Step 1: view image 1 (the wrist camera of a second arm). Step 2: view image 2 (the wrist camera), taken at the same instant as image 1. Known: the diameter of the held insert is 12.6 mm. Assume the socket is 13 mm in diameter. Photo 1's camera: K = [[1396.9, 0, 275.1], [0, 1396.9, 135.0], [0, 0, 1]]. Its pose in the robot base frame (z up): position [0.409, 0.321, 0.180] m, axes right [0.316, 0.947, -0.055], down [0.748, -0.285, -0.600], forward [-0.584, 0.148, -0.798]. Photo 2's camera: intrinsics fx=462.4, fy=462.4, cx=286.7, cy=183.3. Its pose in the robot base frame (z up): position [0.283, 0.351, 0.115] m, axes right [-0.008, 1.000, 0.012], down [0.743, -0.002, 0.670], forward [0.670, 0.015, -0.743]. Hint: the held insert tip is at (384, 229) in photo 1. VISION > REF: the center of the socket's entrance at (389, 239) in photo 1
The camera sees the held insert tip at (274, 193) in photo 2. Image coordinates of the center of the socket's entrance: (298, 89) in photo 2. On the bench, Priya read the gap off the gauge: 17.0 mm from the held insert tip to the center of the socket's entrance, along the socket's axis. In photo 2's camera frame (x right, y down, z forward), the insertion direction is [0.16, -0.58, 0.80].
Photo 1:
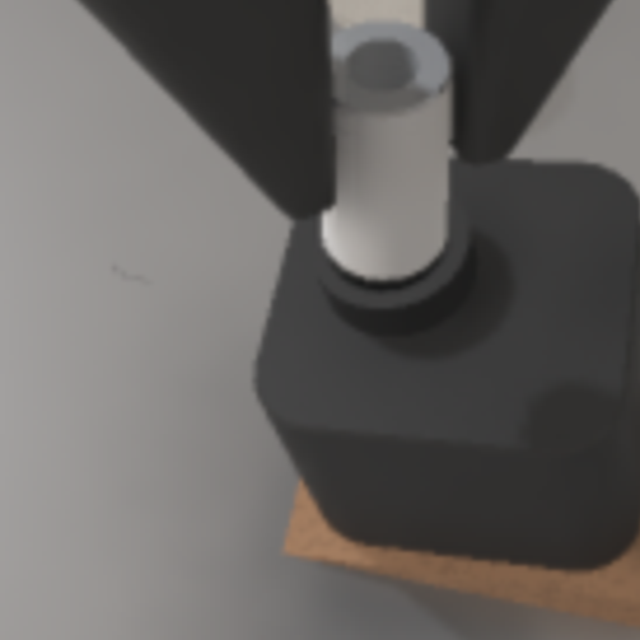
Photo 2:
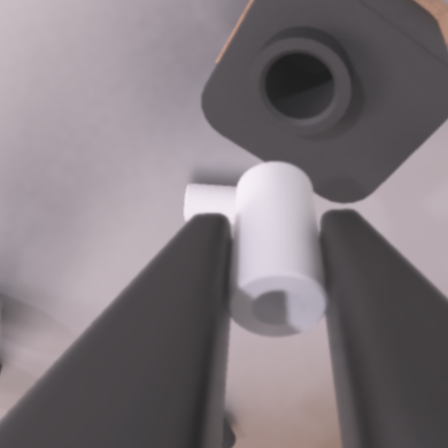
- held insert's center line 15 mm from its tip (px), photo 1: (382, 129)
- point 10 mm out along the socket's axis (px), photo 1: (372, 188)
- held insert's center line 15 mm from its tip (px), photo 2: (276, 258)
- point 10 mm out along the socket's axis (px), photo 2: (290, 114)
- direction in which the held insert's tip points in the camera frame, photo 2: [-0.04, -0.59, 0.81]
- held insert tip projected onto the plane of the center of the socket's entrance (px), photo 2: (290, 141)
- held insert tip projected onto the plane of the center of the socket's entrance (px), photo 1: (413, 316)

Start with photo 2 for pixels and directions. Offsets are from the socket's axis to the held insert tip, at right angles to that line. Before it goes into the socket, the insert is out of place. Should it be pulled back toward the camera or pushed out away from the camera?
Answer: Pulled back

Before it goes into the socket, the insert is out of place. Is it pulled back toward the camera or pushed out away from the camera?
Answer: Pushed out

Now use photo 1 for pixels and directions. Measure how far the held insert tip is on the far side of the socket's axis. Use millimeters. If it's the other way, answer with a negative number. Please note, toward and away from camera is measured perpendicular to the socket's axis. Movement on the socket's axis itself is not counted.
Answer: -11.1
